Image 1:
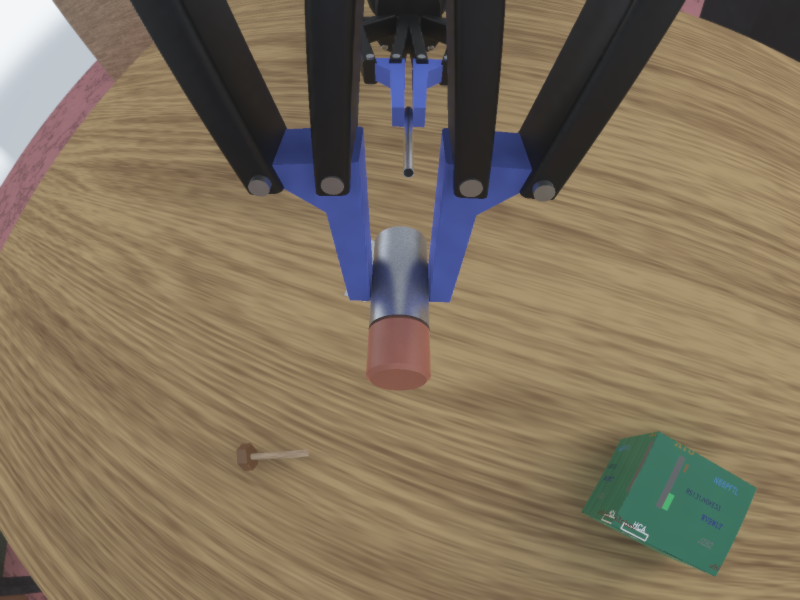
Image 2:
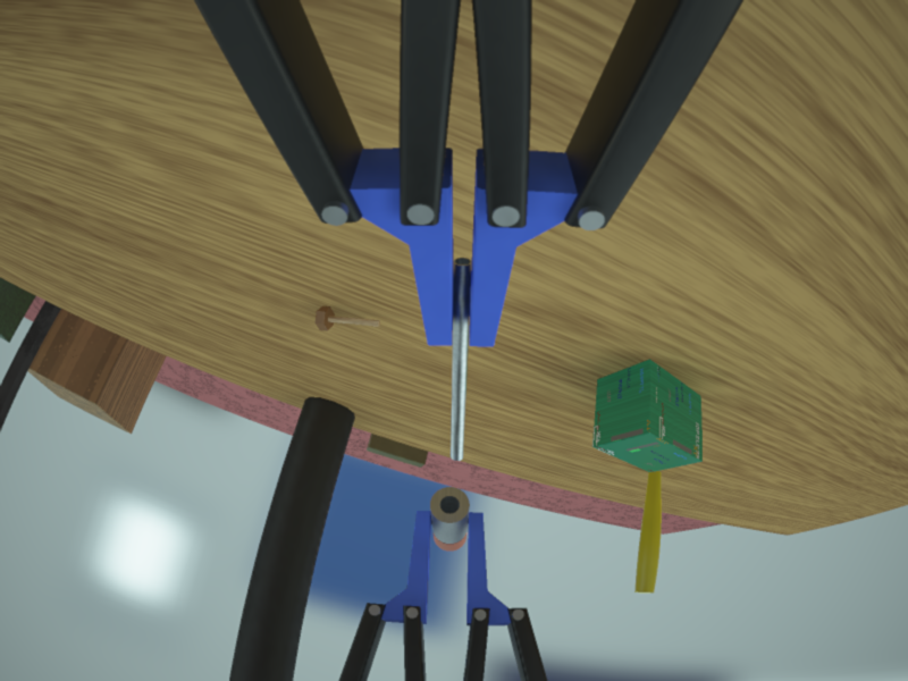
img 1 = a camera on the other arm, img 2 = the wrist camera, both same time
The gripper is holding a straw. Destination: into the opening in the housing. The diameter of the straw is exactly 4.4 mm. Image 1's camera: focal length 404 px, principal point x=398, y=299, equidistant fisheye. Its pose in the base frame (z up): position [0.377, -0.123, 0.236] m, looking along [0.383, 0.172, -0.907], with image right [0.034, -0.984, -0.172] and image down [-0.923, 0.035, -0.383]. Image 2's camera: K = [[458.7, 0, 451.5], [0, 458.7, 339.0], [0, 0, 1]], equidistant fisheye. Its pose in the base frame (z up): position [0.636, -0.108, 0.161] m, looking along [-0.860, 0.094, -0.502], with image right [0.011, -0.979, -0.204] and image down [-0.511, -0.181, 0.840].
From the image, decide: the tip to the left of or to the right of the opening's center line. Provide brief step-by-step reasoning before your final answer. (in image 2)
Tip at x=457, y=455, opening at x=449, y=504
Gap along the axis ≈ 40.3 mm
Pushed straight in, it lands at x=456, y=498
Its miss has a component of 6.2 px right
Scale that way ≈ 2.37 px/mm
Offset = 6.2 / 2.37 = 2.6 mm
=> Right

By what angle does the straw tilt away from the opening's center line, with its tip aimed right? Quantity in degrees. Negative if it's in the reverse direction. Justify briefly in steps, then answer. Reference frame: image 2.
Tip at x=457, y=455
50 mm back along its center line: x=460, y=343
If it were straight, that would be at x=458, y=367
The difference has a component of 1.6 px right
At about 3.75 px/mm, that's 1.6 / 3.75 = 0.4 mm
Its rear end leans asin(0.4 / 50) = 0° that way
=> 0

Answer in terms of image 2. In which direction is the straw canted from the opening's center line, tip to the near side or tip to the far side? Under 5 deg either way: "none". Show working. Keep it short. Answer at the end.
If it were straight, the straw would be seen about 27° from end-on
It's seen about 38° from end-on
Its rear end leans 38 - 27 = 11° to the far side, so its tip points to the near side
=> Near side

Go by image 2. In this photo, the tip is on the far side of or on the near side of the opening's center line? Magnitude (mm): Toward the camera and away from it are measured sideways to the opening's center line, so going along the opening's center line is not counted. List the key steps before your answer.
Image 2: tip at x=457, y=455, opening at x=449, y=504
Image 1: tip at x=408, y=172, opening at x=400, y=244
Let g be the gap along the axis, d the offset away from image 2's camera, and s the offset to the right in image 2
s ≈ 2.6 mm
In image 2 it looks 17.1 mm out along the axis: 0.36 g + 0.93 d - 0.02 s = 17.1
In image 1 it looks 28.3 mm out along the axis: 0.75 g - 0.66 d - 0.01 s = 28.3
Solving: g = 40.3 mm, d = 2.9 mm
=> 2.9 mm to the far side
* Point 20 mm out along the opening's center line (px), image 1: x=401, y=202
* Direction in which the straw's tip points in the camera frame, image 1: [-0.02, 0.72, -0.69]
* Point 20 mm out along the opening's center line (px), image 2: x=449, y=486
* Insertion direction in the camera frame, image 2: [0.00, 0.67, 0.75]
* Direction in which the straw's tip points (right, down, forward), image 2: [-0.01, 0.79, 0.61]
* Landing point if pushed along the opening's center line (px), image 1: x=408, y=250

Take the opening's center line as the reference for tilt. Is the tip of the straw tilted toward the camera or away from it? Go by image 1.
toward

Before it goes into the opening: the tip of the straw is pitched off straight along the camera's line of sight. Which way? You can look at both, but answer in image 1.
Toward the lens
